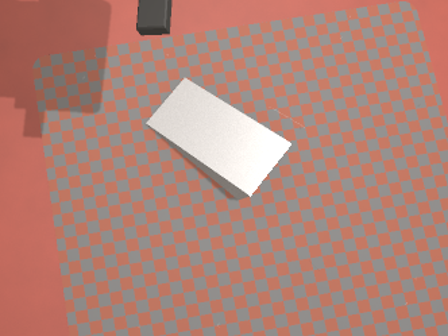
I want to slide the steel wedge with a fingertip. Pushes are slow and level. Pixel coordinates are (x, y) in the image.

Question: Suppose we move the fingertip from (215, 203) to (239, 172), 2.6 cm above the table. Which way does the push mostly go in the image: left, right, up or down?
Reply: up

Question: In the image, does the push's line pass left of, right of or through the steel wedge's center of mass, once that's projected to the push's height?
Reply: Right of it

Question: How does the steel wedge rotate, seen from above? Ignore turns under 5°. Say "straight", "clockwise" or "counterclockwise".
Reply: counterclockwise
